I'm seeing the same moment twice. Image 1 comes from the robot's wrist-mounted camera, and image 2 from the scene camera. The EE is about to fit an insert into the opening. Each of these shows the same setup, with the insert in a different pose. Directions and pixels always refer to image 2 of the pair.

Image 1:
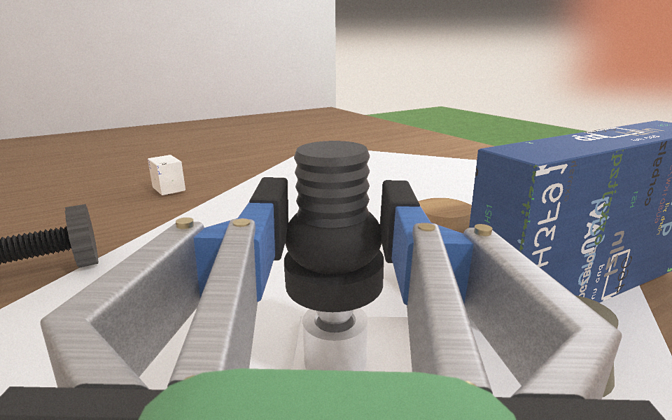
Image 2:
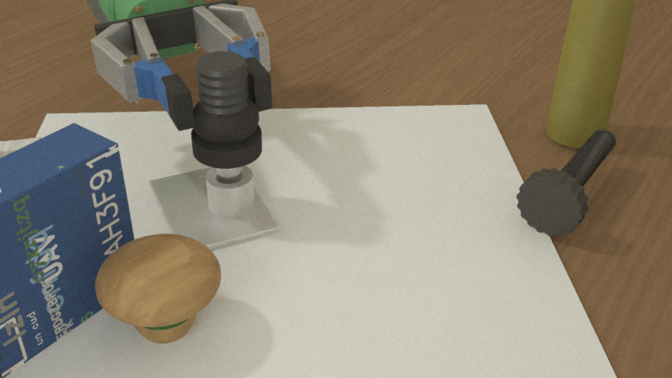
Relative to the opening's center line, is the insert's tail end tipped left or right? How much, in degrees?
0°
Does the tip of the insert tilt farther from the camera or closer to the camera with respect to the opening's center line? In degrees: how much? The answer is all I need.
0°
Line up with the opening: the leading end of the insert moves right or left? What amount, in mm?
0 mm
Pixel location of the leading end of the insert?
(229, 172)
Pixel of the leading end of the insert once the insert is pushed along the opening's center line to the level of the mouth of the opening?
(229, 175)

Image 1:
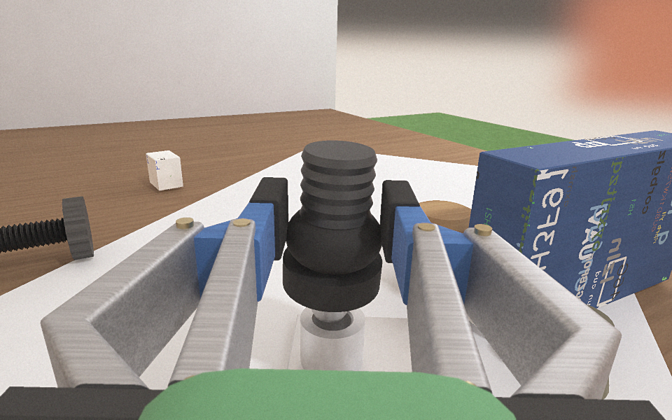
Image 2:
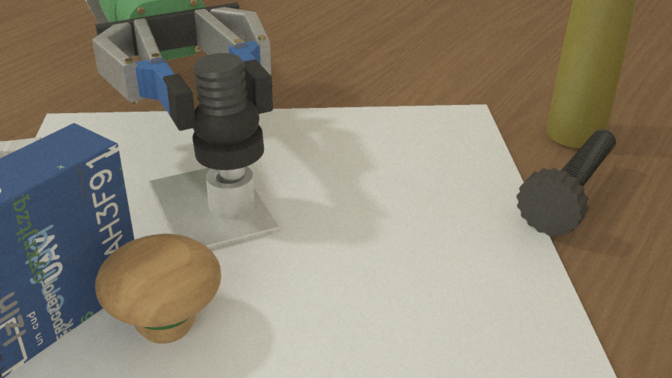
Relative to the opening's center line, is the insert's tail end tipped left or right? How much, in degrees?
left, 3°
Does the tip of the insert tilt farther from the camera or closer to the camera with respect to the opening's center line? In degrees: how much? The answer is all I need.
closer, 2°
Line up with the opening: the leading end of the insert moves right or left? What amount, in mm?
left, 2 mm
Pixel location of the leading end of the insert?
(232, 174)
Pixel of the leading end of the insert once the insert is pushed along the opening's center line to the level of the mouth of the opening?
(232, 176)
